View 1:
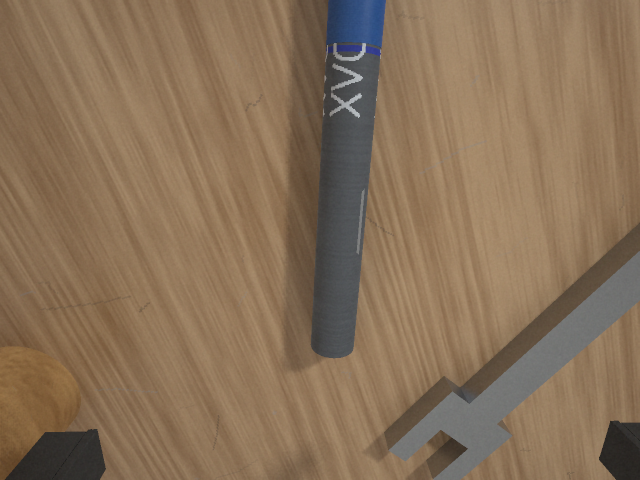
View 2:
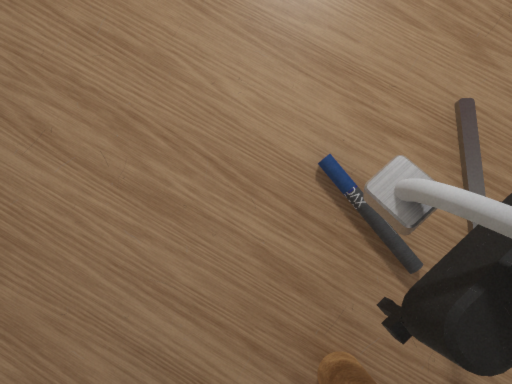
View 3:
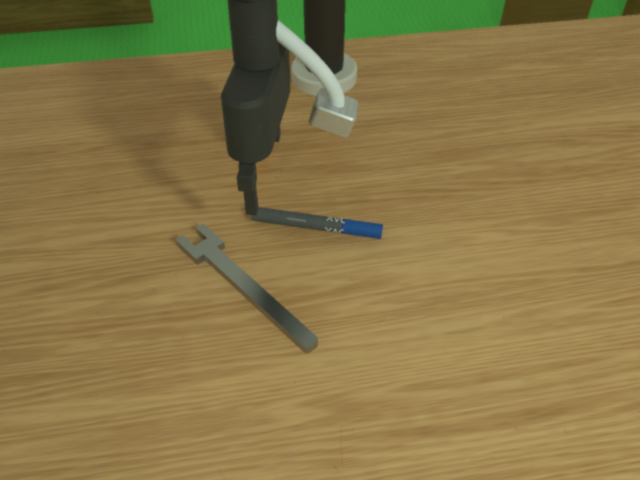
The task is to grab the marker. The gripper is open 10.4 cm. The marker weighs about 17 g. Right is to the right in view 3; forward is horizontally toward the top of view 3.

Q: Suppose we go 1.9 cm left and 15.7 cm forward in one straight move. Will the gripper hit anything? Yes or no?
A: Yes
